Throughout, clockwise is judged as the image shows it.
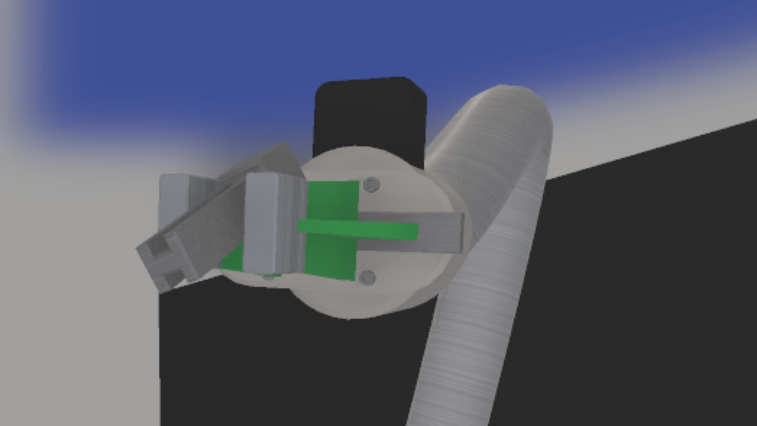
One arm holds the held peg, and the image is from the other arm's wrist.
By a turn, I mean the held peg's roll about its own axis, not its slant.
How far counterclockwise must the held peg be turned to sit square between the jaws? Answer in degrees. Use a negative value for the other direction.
-22
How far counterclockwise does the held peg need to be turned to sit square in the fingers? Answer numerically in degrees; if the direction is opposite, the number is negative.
-22
